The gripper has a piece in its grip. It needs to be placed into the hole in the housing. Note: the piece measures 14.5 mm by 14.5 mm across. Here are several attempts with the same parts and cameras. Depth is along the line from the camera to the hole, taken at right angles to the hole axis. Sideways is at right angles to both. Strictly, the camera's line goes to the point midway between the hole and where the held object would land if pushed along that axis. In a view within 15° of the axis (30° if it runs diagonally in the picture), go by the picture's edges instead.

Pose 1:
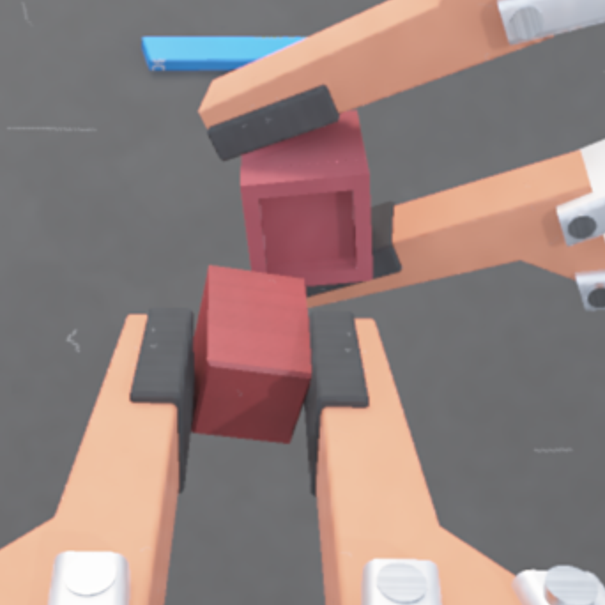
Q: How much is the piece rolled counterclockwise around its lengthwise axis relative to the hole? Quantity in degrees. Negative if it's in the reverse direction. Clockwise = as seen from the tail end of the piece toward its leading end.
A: -18
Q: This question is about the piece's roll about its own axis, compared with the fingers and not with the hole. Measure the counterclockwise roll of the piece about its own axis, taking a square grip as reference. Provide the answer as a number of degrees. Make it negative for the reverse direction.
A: -10
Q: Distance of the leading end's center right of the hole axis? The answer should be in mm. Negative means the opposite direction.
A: -10.1
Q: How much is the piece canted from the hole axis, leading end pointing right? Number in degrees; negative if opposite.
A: -2
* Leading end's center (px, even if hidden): (247, 306)
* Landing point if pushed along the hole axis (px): (248, 257)
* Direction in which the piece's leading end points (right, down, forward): [-0.02, -0.66, 0.75]

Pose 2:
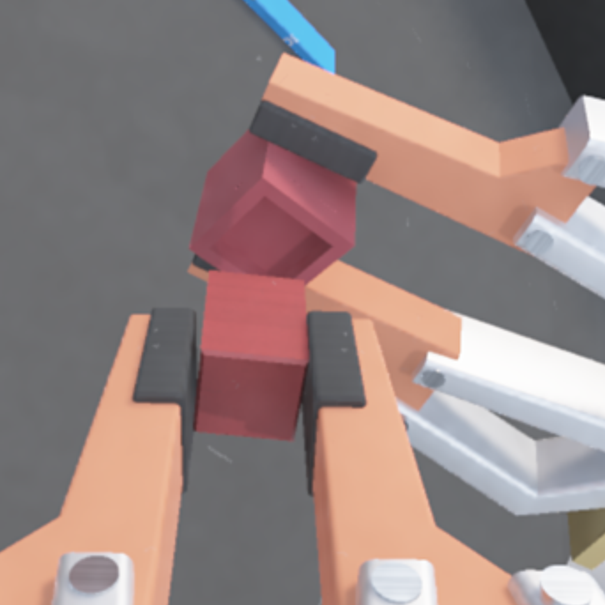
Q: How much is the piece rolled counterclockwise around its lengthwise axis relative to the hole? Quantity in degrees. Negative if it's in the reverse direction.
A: 33
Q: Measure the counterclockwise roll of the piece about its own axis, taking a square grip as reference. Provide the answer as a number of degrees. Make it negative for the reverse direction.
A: -6
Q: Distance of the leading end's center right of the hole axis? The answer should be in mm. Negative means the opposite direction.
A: -1.6
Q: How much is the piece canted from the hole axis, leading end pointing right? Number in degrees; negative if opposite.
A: -4
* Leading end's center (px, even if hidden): (251, 313)
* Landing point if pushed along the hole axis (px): (262, 240)
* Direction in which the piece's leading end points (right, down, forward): [0.02, -0.56, 0.82]

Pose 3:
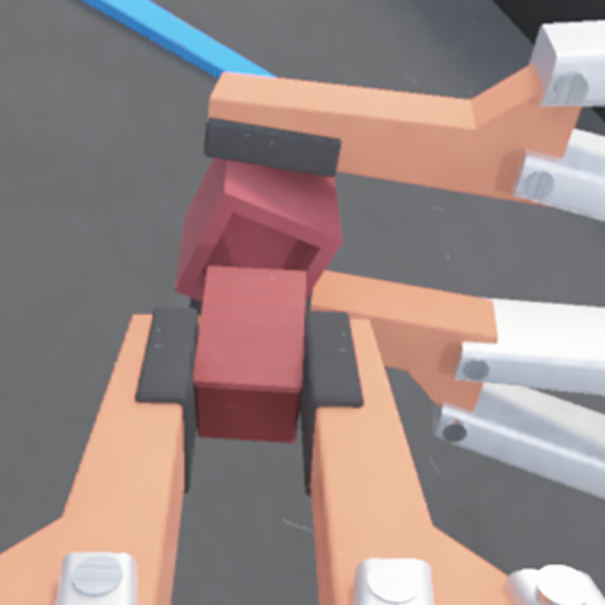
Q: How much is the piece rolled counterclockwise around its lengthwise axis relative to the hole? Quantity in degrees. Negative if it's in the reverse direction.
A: 24
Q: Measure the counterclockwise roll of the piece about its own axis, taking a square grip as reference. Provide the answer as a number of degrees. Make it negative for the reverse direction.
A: 0
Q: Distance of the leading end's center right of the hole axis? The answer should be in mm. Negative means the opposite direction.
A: 0.1
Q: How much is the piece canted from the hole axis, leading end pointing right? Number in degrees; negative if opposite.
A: 3
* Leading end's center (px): (256, 297)
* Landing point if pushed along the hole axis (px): (257, 267)
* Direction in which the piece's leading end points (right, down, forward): [0.07, -0.79, 0.60]

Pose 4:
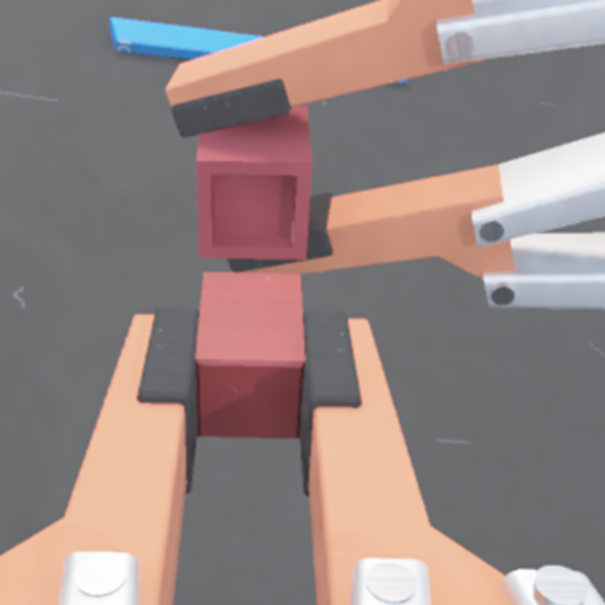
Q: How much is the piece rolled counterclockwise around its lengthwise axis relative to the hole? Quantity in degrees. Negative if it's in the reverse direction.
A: 0
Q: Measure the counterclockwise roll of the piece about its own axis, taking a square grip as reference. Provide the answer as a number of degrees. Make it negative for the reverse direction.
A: 0
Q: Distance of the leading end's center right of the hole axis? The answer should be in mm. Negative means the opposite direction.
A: 0.0
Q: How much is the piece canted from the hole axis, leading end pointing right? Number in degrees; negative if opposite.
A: 0
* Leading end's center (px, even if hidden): (251, 309)
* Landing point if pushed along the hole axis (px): (253, 212)
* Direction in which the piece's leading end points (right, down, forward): [0.02, -0.62, 0.79]

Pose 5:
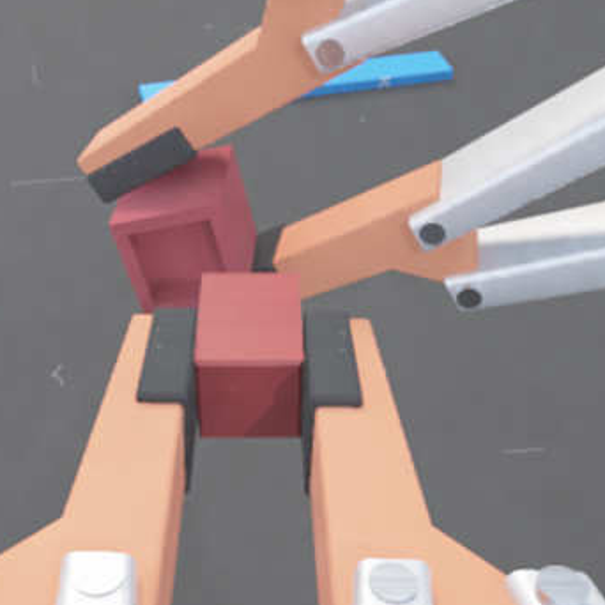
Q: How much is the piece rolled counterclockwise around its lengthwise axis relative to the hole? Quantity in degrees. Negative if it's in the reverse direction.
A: -13
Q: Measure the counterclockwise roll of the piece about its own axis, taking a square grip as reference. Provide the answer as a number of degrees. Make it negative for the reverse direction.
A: 2
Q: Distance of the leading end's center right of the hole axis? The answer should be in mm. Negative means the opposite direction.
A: 12.9
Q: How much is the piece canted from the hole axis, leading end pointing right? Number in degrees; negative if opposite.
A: -3
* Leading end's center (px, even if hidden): (251, 309)
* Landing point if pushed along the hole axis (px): (258, 241)
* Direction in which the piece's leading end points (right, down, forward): [0.02, -0.62, 0.79]

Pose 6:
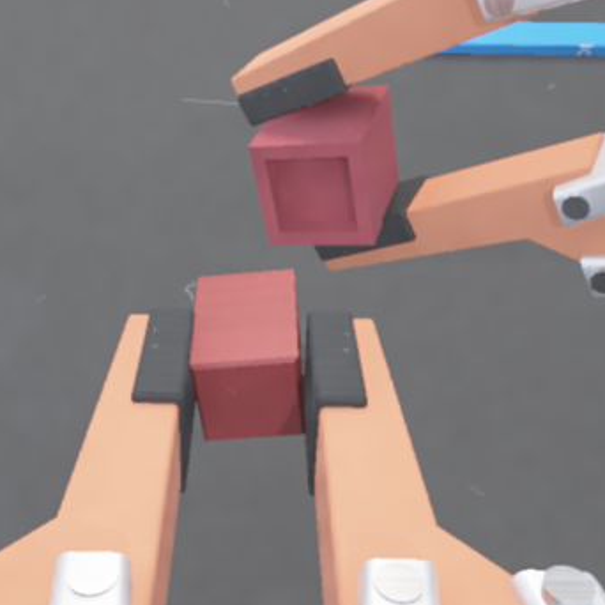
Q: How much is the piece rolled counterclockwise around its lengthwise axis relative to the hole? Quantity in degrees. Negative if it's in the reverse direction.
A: -5
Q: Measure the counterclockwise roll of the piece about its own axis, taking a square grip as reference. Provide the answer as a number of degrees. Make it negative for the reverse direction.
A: 7
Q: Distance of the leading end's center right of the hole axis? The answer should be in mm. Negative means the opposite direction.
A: -0.1
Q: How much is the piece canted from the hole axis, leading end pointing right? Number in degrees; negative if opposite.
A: -16
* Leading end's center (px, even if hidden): (251, 309)
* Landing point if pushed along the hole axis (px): (304, 208)
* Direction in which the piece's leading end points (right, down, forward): [0.02, -0.62, 0.79]

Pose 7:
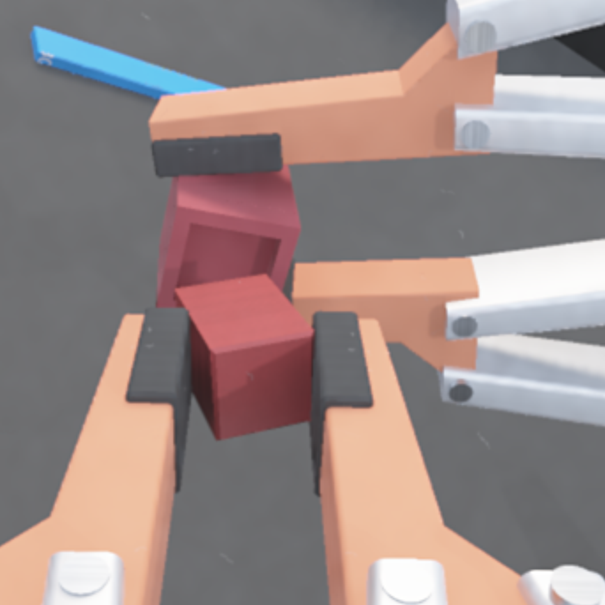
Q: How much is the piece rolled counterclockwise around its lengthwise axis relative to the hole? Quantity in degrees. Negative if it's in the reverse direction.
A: 14
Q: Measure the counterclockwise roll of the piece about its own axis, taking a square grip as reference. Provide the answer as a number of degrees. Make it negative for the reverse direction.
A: 3
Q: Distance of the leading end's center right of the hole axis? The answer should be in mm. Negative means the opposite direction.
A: -1.1
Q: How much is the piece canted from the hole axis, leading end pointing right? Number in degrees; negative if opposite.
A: -15
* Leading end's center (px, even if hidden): (222, 322)
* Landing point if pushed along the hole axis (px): (220, 280)
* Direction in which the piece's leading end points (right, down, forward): [-0.30, -0.42, 0.85]
